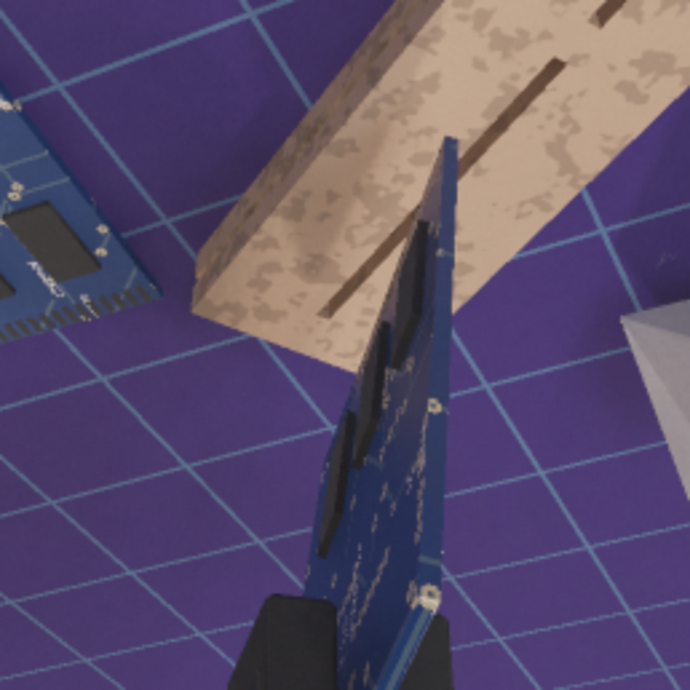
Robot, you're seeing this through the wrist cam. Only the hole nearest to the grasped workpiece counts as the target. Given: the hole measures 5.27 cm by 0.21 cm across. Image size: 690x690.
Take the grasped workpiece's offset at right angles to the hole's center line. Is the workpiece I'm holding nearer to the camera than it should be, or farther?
It's farther than it should be.
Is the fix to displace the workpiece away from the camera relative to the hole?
No
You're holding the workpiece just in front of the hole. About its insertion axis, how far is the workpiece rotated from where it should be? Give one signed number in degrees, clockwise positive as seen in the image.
-17°
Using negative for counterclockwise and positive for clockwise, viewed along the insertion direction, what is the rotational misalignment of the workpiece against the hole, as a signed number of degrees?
-17°
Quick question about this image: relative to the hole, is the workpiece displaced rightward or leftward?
It's displaced leftward.
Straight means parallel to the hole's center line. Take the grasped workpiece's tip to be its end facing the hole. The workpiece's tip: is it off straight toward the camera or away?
Away, by 11°.
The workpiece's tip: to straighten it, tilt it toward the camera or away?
Toward, by 11°.
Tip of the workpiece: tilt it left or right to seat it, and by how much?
Left by 6°
